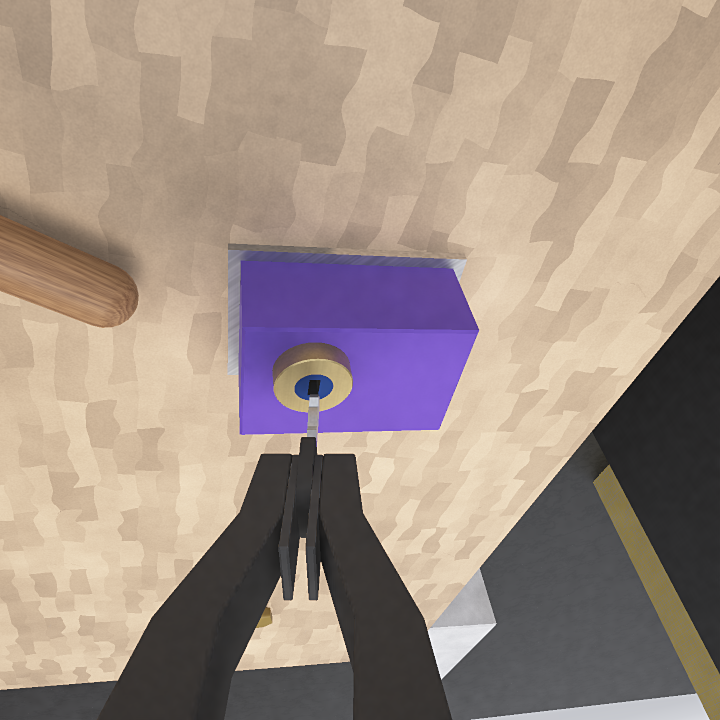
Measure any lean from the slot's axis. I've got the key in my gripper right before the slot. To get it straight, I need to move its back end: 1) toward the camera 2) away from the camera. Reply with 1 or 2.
2
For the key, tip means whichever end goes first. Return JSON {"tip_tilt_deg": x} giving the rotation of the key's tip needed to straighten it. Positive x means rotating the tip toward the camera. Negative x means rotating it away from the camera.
{"tip_tilt_deg": 2}
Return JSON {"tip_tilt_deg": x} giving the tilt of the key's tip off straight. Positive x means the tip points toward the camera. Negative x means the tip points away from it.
{"tip_tilt_deg": -2}
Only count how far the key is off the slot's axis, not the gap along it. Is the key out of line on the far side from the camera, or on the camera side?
On the far side from the camera, 1 mm.
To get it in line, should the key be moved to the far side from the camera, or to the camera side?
To the camera side, 1 mm.
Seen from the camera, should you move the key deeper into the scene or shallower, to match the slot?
Shallower
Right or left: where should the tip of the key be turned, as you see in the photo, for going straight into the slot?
left
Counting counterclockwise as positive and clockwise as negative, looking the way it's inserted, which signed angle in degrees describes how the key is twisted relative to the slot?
9°
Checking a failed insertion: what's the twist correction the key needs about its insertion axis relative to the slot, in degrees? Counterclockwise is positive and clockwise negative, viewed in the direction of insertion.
-9°
